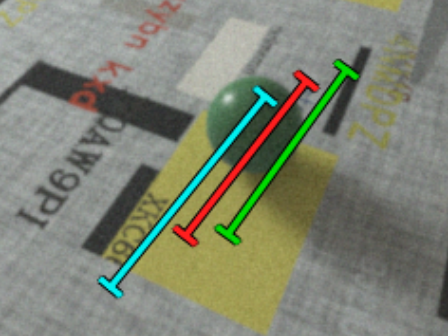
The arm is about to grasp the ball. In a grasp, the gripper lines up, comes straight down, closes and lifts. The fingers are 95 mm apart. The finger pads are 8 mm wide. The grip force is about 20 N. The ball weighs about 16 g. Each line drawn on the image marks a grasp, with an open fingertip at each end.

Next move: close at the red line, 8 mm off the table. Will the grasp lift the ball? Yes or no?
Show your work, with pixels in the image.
Open fingertips: (185, 235) and (306, 81)
Way in: clear.
The fingers overlap it by 29 mm from their tips.
Width at the pads: 37 mm
Once gripped, the pads press on it head-on.
Weight: about 16 g
Center of mass: (254, 124), 2 mm horizontally from the middle of where it's gripped
The pads can hold that.
Answer: Yes
